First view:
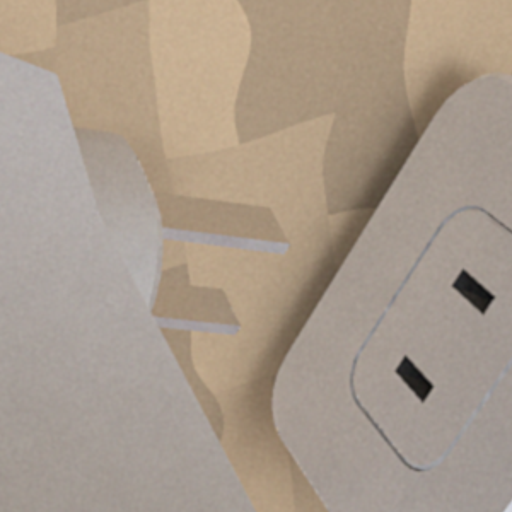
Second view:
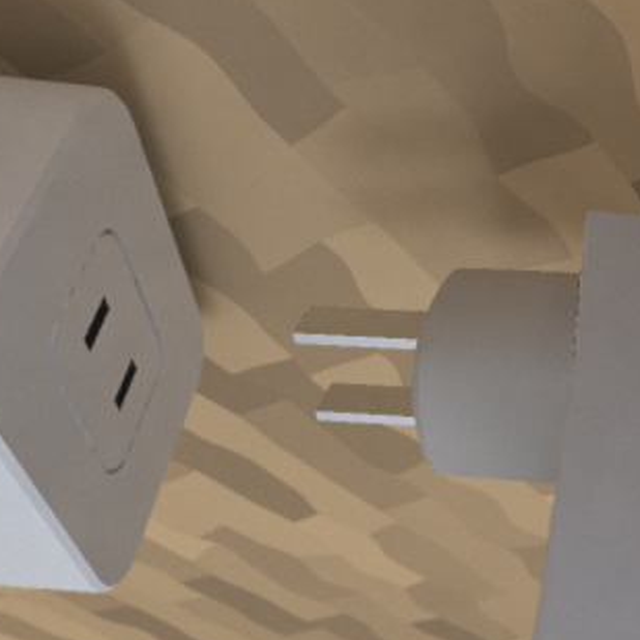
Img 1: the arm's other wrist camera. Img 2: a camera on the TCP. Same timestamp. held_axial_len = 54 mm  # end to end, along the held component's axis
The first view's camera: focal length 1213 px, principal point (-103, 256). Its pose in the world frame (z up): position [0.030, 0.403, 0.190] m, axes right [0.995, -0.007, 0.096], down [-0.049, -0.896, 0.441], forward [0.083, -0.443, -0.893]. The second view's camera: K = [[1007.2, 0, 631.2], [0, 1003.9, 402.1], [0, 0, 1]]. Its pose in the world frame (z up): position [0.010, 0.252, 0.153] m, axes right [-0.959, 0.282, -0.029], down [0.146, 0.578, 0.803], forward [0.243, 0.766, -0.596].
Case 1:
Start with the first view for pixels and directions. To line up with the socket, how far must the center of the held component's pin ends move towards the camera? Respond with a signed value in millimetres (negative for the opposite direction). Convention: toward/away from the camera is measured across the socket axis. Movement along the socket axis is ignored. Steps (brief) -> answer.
The first view: tip at (254, 272), socket at (443, 335)
The second view: tip at (312, 363), socket at (112, 355)
Let g be the gap along the axis, d the offset away from the first view's camera, and s the offset downward in the first view
s ≈ 0.5 mm
In the first view it looks 20.8 mm out along the axis: 0.78 g + 0.62 d = 20.8
In the second view it looks -1.3 mm across the axis (down is positive): -0.95 d - 0.33 s = -1.3
Solving: g = 25.7 mm, d = 1.2 mm
Answer: 1.2

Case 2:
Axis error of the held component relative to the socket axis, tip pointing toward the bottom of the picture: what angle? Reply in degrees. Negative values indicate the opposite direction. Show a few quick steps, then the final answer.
Tip at (254, 272)
10 mm back along its center line: (176, 263)
If it were straight, that would be at (180, 245)
The difference has a component of 17.4 px toward the bottom of the picture
At about 8.89 px/mm, that's 17.4 / 8.89 = 2.0 mm
Its rear end leans asin(2.0 / 10) = 12° that way, so its tip points toward the top of the picture
Answer: -12

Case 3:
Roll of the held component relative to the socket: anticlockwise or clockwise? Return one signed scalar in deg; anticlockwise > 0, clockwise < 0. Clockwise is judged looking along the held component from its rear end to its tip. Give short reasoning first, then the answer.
Across its tip, its midline runs from (228, 316) to (282, 225)
Matched to the socket, that would run from (234, 325) to (276, 217)
So it's rolled about 14° clockwise
Answer: -14
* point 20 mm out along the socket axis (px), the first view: (302, 285)
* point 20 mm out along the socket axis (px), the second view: (268, 369)
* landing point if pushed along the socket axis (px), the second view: (112, 344)
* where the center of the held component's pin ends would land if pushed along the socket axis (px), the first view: (434, 337)

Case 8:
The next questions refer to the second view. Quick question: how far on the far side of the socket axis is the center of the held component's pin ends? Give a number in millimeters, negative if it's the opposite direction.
0.0

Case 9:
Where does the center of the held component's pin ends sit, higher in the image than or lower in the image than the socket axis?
higher
